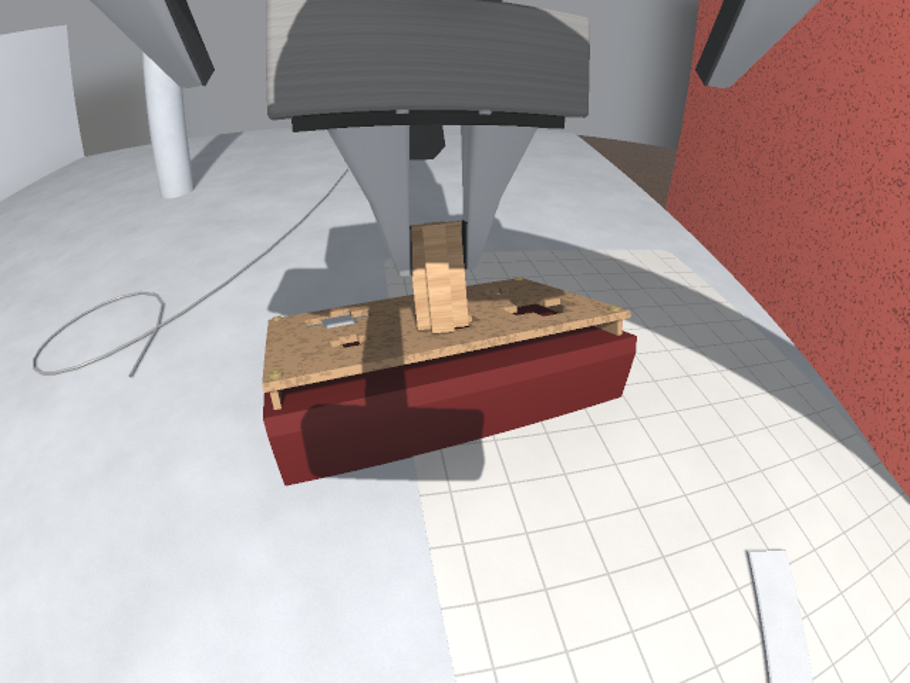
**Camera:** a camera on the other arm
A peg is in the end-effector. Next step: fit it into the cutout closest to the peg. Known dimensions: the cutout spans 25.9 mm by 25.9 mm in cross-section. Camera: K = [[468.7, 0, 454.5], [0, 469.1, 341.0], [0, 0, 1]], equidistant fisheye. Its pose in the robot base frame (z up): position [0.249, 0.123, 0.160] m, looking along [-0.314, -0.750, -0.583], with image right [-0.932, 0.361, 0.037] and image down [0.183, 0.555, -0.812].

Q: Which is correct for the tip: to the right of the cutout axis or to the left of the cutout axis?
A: left

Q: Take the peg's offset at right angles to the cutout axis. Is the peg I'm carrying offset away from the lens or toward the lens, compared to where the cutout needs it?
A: It's offset toward the lens.

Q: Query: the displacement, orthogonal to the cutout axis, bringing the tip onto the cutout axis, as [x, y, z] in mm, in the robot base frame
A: [-6.6, -7.0, -2.4]

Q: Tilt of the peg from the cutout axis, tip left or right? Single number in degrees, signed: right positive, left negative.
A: 0

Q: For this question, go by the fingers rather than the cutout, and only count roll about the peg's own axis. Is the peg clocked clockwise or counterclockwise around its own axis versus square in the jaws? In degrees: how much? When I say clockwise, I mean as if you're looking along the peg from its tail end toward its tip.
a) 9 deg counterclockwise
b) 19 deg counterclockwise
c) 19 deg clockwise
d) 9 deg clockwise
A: c

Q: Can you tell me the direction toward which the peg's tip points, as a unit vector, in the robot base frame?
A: [0.00, 0.33, -0.94]

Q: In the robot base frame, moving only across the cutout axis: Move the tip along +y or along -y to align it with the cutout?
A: -y

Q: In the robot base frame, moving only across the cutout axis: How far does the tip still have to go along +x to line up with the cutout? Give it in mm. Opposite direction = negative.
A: -6.6

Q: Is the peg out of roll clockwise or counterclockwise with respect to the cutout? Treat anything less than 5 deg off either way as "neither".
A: clockwise

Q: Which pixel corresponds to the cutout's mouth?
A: (451, 322)

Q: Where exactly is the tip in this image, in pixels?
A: (443, 325)

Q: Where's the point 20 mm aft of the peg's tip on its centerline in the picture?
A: (439, 281)

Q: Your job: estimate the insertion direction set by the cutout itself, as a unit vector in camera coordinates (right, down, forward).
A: [0.08, 0.95, 0.31]

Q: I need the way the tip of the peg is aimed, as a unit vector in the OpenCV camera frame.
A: [0.08, 0.95, 0.31]

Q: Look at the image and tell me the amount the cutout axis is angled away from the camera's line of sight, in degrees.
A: 75 deg

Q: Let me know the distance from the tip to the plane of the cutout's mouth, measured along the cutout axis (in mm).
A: 1.4 mm

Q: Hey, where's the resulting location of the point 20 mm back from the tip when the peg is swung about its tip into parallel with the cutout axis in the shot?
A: (439, 281)

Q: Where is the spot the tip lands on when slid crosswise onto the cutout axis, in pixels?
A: (451, 319)

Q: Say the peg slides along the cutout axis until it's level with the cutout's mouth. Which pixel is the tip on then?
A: (443, 328)
